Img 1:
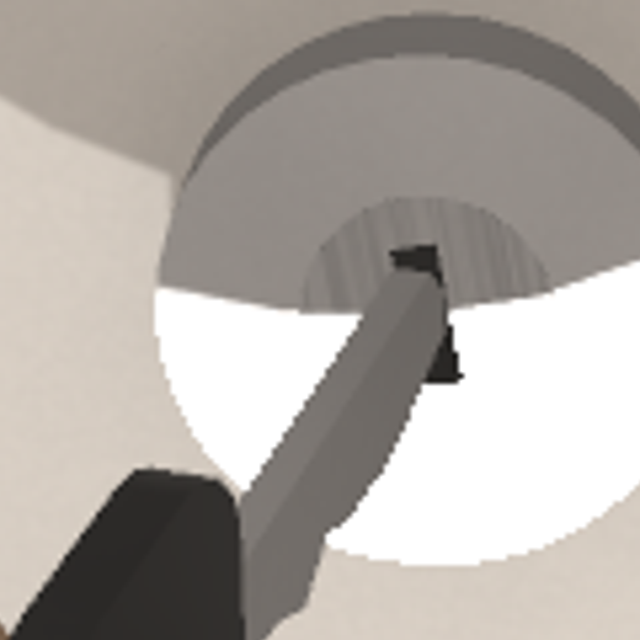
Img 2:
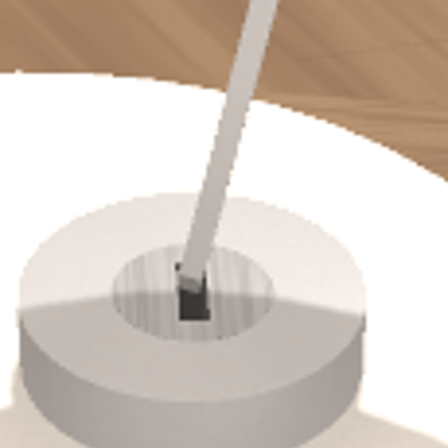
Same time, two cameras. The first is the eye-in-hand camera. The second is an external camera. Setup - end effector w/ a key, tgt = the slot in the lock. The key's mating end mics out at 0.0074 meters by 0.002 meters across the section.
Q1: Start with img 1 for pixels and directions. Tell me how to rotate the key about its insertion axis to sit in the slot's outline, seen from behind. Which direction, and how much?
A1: Counterclockwise, 12.0 degrees
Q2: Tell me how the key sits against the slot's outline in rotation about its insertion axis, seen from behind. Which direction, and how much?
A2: Clockwise, 12.0 degrees
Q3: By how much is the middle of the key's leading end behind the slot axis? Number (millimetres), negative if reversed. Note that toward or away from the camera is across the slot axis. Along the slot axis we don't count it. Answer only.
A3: -1.1
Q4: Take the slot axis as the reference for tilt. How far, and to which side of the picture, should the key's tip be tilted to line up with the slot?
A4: 11.0° to the left
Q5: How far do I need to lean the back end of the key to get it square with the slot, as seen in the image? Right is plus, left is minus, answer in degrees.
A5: 11.0°
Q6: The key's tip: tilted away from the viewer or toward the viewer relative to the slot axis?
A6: toward
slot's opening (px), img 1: (427, 316)
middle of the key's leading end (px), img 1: (427, 310)
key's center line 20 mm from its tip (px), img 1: (310, 496)
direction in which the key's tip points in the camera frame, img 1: [0.31, -0.35, 0.88]
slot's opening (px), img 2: (192, 292)
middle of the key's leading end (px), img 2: (189, 282)
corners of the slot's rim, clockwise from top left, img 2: (175, 263), (205, 263), (210, 320), (180, 321)
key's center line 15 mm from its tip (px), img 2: (229, 131)
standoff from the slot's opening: 1.8 mm
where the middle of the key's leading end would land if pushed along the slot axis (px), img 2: (189, 299)
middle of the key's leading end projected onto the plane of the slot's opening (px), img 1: (429, 297)
